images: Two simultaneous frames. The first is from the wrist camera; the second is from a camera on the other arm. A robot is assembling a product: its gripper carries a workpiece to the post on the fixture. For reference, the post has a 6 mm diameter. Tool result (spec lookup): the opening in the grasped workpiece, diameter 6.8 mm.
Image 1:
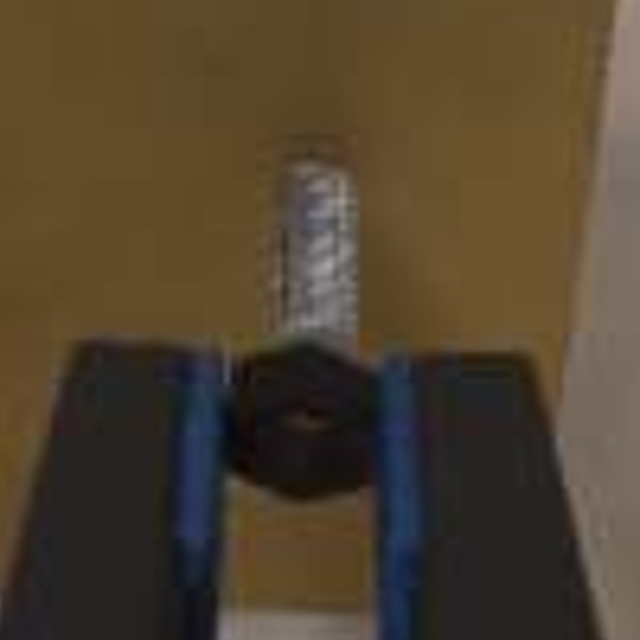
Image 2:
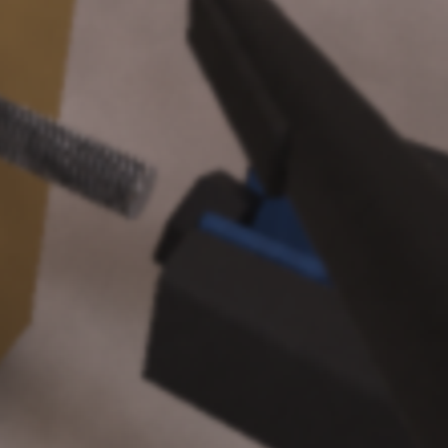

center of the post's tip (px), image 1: (316, 354)
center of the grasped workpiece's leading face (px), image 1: (308, 392)
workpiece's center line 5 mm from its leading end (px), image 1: (298, 451)
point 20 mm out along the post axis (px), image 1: (314, 576)
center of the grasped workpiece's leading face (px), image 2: (184, 212)
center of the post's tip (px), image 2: (144, 193)
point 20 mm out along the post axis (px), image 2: (345, 287)
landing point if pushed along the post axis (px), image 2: (142, 192)
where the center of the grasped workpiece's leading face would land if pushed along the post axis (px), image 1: (309, 348)
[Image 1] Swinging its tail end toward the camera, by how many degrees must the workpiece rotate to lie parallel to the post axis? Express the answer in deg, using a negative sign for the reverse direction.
8
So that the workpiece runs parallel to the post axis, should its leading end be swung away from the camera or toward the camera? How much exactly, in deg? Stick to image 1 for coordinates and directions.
8° away
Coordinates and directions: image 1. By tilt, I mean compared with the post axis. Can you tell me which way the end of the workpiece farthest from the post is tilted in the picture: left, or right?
Left
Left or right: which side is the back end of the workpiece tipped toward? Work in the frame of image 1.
Left
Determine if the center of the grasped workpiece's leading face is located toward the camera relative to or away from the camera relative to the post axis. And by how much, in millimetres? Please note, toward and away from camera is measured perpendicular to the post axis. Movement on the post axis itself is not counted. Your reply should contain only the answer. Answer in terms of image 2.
1 mm toward
